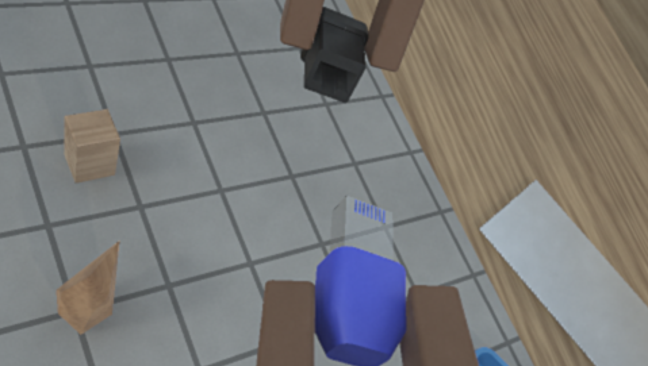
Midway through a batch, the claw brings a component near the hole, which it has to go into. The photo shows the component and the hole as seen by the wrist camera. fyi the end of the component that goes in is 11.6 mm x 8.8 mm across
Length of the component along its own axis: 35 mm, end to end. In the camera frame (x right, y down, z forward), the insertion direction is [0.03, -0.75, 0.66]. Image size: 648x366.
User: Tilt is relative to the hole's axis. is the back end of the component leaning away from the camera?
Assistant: yes
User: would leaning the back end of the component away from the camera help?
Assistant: no
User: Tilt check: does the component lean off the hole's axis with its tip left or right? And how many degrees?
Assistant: right, 3°
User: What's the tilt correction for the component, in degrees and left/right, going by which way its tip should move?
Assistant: 3° left
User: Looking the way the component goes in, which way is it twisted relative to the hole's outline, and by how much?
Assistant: Clockwise, 5°
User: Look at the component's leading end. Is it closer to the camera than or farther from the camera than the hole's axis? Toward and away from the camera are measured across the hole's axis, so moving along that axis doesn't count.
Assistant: closer
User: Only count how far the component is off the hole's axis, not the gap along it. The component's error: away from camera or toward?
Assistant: Toward the camera.
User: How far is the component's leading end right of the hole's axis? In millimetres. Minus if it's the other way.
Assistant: 6.0
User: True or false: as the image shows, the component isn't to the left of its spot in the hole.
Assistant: True
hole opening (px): [334, 77]
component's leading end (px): [362, 211]
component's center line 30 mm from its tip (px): [358, 333]
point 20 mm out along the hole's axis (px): [334, 116]
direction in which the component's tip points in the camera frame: [0.08, -0.83, 0.56]
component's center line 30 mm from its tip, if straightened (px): [368, 323]
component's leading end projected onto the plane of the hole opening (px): [354, 59]
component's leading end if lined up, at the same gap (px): [336, 229]
